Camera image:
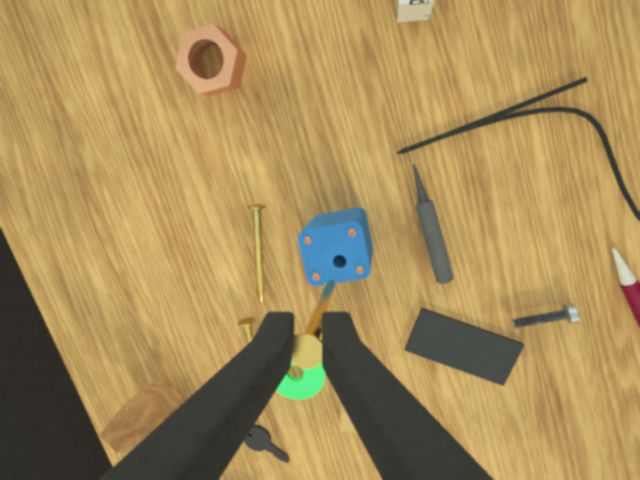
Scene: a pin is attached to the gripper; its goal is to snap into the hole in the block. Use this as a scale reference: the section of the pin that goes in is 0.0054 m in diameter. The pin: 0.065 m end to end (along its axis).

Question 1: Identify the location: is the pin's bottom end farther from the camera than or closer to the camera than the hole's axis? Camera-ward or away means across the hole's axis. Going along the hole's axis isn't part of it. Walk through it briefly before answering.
Leading end at x=332, y=280, hole at x=339, y=261
Gap along the axis ≈ 31.3 mm
Pushed straight in, it lands at x=340, y=260
Its miss has a component of 1.5 px closer to the camera
Scale that way ≈ 1.82 px/mm
Offset = 1.5 / 1.82 = 0.8 mm
=> closer
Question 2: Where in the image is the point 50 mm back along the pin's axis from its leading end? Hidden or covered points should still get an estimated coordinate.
x=313, y=330
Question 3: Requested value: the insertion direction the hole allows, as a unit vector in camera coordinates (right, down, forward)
[0.15, -0.25, 0.96]
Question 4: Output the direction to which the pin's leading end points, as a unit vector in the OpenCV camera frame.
[0.16, -0.25, 0.96]
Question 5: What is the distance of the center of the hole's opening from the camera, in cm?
22.4 cm
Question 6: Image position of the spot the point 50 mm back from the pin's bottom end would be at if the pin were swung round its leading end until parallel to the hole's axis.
x=313, y=330
